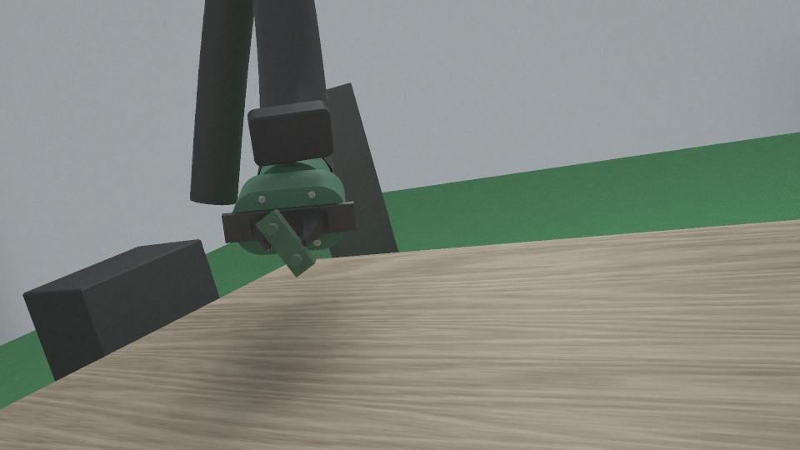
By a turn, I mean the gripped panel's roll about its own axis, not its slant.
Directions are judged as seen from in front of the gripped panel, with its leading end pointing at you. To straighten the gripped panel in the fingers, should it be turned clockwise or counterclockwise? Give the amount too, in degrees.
32 degrees clockwise
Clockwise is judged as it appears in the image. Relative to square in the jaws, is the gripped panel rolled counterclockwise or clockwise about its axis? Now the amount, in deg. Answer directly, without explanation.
32 degrees counterclockwise
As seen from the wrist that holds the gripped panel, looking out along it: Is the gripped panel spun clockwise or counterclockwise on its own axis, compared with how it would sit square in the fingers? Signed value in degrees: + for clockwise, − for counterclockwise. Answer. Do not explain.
32
